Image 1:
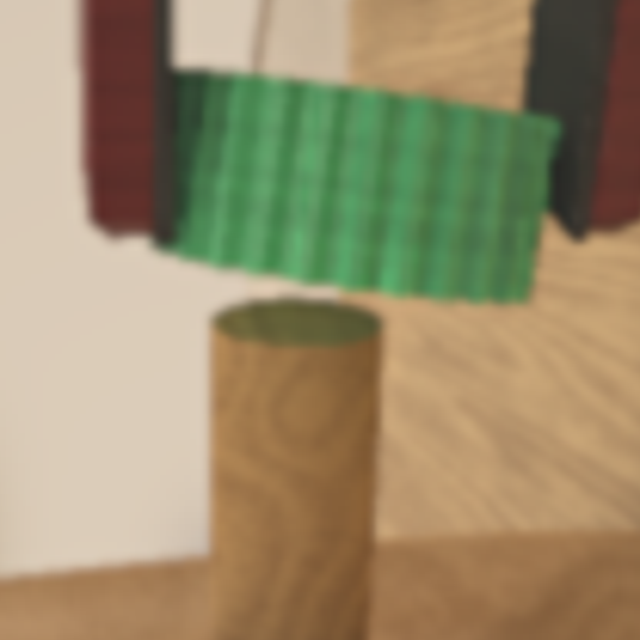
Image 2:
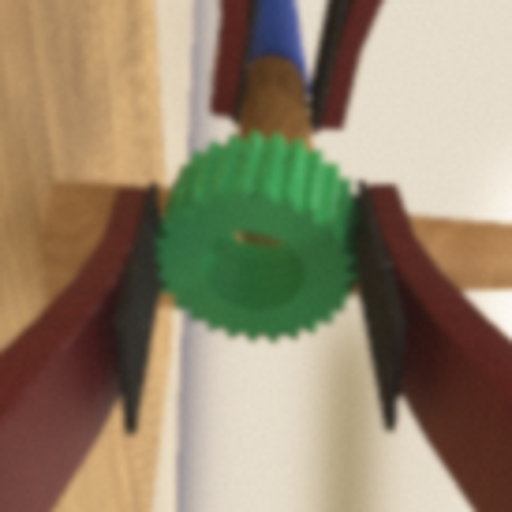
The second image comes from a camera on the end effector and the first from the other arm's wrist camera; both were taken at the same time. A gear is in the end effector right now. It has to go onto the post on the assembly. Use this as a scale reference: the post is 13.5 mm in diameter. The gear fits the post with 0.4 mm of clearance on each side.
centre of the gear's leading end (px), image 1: [340, 269]
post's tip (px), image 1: [297, 321]
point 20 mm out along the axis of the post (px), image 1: [303, 68]
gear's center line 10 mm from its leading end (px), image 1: [359, 136]
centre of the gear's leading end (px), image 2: [265, 210]
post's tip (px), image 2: [278, 219]
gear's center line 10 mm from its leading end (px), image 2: [256, 255]
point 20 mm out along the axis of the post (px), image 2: [282, 295]
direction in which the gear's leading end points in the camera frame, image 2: [0.15, -0.65, 0.75]
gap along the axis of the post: 5.6 mm
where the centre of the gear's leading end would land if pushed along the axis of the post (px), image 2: [264, 191]
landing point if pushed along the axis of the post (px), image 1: [337, 340]

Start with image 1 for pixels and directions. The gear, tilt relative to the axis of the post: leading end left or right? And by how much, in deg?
6° left

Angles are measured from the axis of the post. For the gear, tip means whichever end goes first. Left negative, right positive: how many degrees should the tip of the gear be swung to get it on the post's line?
6°

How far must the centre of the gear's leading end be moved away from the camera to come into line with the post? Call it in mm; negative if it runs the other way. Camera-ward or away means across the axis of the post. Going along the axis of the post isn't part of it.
+4.5

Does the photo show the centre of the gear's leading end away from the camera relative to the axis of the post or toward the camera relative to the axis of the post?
toward

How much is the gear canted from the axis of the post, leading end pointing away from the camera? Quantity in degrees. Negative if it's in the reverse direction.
-10

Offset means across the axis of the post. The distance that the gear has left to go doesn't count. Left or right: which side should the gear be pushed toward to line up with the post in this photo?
left

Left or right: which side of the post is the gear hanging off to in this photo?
right

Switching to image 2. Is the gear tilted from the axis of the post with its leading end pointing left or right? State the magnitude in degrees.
8° right

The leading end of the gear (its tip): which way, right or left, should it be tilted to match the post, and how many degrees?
Left, 8°
